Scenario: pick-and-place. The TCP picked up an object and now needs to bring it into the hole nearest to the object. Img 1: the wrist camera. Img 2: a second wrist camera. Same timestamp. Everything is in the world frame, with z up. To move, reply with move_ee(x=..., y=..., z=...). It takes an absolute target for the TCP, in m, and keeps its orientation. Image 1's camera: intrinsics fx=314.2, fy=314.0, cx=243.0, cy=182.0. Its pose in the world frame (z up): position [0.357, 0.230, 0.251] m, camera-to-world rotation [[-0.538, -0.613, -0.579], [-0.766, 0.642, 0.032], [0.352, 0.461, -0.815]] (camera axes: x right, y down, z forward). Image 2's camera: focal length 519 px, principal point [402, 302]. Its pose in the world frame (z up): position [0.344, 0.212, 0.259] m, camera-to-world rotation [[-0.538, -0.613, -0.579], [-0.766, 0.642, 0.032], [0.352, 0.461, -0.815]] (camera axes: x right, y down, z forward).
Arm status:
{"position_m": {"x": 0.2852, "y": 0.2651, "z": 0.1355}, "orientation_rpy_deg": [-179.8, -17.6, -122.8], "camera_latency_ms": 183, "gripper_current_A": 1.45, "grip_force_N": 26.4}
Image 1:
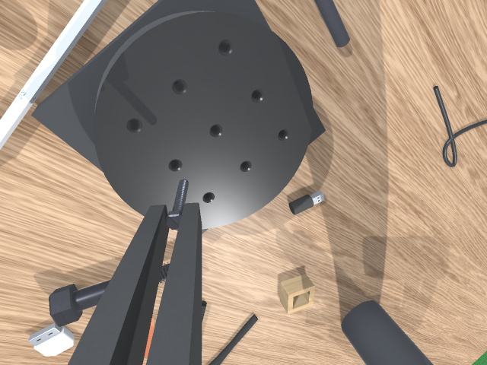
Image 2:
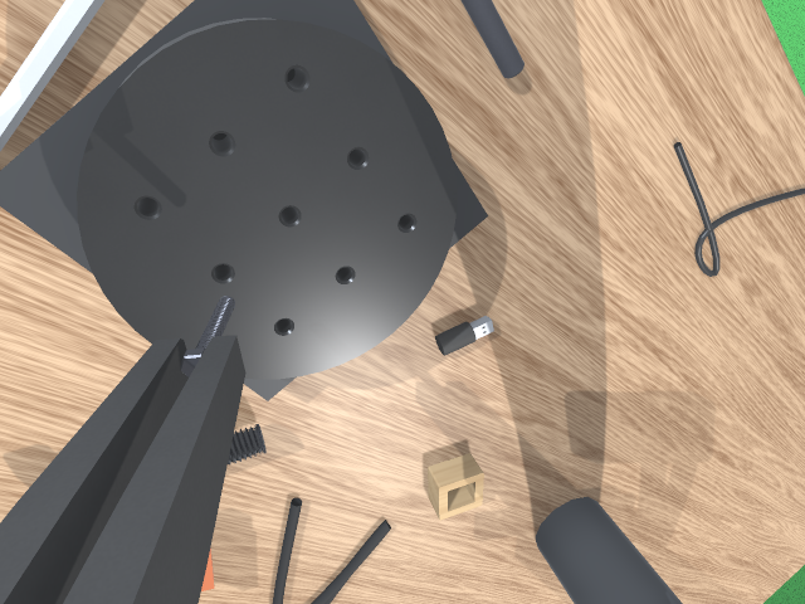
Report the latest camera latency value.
183 ms
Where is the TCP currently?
{"x": 0.2852, "y": 0.2651, "z": 0.1355}
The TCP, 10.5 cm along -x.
move_ee(x=0.1802, y=0.2651, z=0.1355)
